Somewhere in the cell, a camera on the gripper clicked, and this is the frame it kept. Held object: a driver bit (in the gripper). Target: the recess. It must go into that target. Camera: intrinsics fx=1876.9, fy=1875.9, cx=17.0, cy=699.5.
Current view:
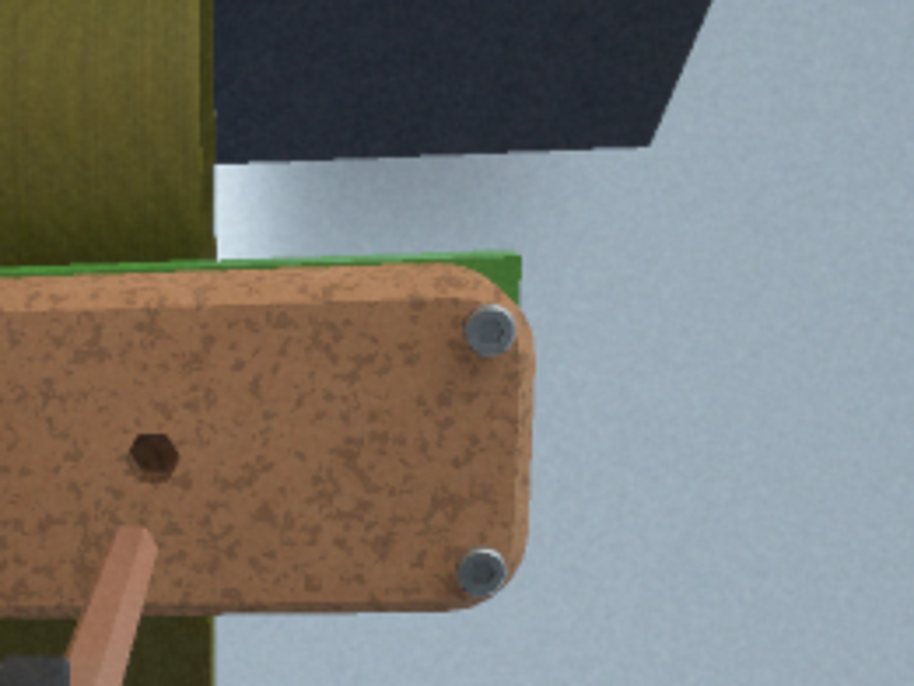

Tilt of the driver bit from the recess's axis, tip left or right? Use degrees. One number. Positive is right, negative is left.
1
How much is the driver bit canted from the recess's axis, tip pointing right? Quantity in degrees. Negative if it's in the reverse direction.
1
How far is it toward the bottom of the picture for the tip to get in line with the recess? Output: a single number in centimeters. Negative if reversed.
-0.84
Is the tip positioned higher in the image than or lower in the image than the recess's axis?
Lower
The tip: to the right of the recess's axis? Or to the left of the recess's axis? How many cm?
0.17 cm left
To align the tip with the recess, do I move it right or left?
Right
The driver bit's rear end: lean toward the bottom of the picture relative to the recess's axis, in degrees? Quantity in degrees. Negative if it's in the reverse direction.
-1
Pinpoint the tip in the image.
[132, 547]
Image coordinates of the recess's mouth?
[152, 458]
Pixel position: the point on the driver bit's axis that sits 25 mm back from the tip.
[114, 602]
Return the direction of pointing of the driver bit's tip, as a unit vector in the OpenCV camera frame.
[0.13, -0.29, 0.95]
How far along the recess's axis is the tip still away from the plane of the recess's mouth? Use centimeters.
Can't tell exactly from nearly end-on: about 0.50 to 2.70 cm. A side view would help.
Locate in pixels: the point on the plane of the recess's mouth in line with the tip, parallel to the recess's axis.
[136, 530]
